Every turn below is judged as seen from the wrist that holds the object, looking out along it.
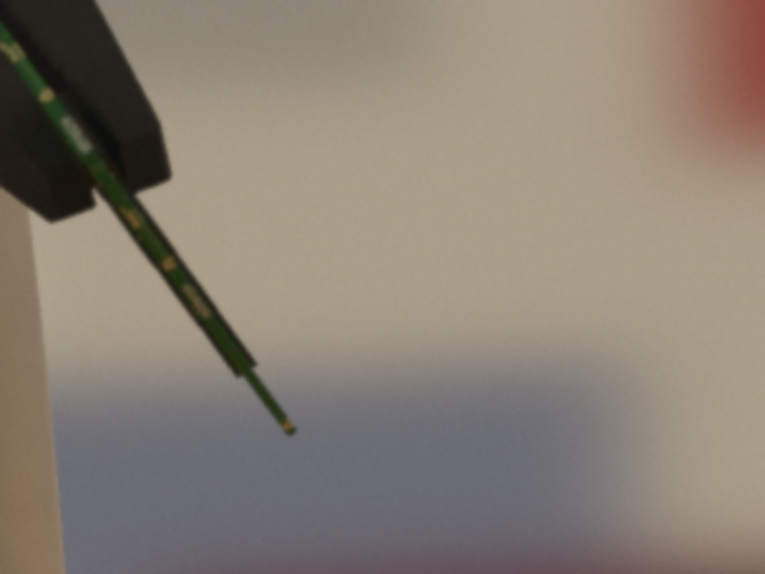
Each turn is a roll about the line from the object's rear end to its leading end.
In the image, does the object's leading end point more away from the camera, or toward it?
toward
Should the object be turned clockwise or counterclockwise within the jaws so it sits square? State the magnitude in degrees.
19 deg counterclockwise
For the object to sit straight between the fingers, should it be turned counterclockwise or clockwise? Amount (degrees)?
19 deg counterclockwise
